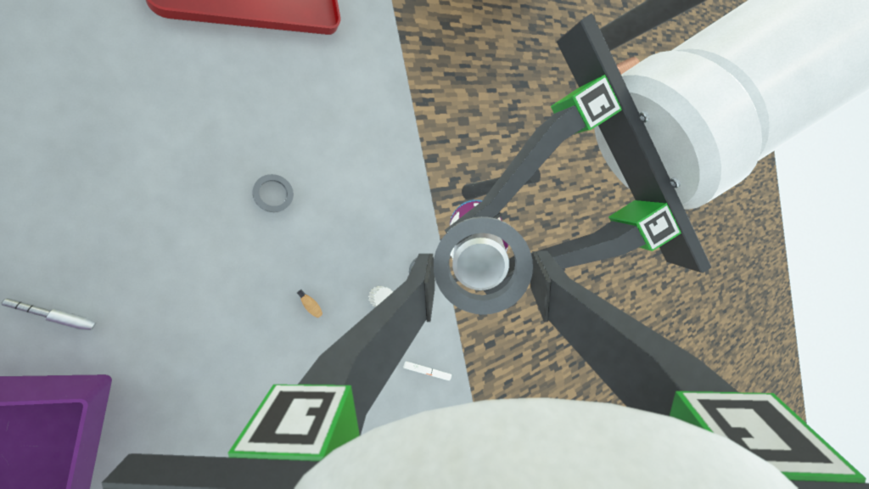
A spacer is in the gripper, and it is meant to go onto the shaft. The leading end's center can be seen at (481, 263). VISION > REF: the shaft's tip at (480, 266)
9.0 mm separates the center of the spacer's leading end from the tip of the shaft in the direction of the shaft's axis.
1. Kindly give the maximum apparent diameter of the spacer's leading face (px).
94

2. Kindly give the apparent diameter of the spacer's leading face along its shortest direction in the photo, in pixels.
91

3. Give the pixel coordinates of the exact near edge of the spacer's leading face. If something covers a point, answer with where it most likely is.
(476, 217)

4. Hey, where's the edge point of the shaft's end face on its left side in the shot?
(457, 268)

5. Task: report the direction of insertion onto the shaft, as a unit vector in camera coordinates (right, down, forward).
[0.10, -0.30, 0.95]

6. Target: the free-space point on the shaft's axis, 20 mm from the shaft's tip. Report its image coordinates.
(482, 283)

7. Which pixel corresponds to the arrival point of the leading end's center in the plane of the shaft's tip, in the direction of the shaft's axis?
(480, 256)

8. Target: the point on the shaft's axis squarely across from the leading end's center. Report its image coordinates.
(481, 273)

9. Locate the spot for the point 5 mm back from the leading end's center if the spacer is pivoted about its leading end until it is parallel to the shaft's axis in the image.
(482, 267)

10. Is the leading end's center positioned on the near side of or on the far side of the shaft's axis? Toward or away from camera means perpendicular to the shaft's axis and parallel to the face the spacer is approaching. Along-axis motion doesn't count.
near side

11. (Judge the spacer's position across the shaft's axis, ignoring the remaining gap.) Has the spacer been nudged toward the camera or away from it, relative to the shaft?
Toward it

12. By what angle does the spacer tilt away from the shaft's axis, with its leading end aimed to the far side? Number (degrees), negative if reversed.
9

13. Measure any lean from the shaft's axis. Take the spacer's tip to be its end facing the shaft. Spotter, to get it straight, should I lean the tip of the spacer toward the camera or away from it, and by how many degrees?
Toward the camera, 9°

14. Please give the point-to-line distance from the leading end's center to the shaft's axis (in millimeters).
4.8

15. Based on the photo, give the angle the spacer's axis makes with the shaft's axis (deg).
9
